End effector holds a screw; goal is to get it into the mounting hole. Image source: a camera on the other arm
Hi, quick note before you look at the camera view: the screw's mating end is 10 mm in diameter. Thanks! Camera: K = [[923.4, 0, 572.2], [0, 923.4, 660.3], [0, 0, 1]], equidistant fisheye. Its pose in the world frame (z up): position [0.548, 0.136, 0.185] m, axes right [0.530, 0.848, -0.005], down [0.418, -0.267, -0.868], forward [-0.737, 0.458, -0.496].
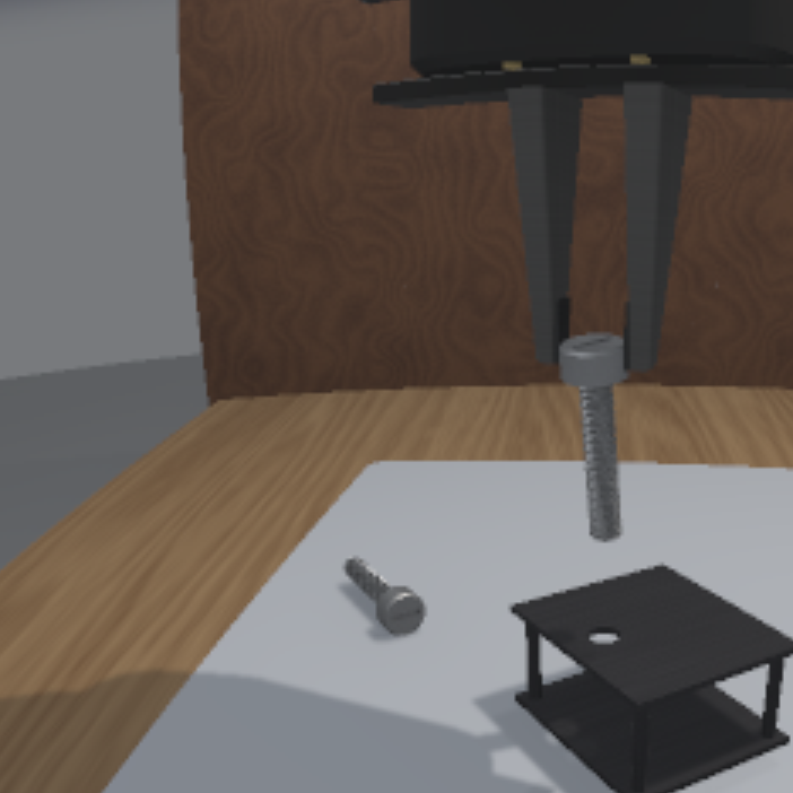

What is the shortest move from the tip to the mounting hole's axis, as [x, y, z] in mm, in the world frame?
[-0.7, 0.2, 0.0]

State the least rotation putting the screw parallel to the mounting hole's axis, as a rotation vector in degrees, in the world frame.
[-7, -4, 0]

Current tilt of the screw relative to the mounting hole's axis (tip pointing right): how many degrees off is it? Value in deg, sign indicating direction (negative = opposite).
3.8

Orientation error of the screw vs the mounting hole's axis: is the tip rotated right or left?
right

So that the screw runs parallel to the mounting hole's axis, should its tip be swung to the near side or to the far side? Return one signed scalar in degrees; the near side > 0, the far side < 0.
7.5

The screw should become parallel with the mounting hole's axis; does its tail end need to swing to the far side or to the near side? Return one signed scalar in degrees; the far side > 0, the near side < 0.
7.5

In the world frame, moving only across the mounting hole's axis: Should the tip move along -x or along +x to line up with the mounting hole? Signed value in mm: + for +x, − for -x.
-0.7

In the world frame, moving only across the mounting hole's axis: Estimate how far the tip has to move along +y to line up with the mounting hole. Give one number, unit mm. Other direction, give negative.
0.2

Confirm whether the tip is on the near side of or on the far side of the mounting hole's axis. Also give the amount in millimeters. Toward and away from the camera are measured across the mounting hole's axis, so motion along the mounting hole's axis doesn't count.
Hard to tell from this view: probably between 4.0 mm to the near side and 6.0 mm to the far side. I'd look again from closer, or from another side.

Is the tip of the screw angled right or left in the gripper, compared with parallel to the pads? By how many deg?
right, 1.2°

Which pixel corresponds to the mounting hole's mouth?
(604, 634)

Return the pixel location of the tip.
(605, 534)

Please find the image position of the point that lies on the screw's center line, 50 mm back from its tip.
(595, 380)

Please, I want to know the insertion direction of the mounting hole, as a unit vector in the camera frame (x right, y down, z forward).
[0.01, 0.87, 0.50]

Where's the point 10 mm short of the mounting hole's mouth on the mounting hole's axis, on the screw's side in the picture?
(604, 606)

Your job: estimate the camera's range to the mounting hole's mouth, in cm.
29.9 cm

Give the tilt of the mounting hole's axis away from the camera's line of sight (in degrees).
61.9°

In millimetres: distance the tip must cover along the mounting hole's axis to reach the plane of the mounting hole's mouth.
35.2 mm

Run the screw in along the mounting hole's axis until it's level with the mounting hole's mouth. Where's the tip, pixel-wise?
(604, 635)
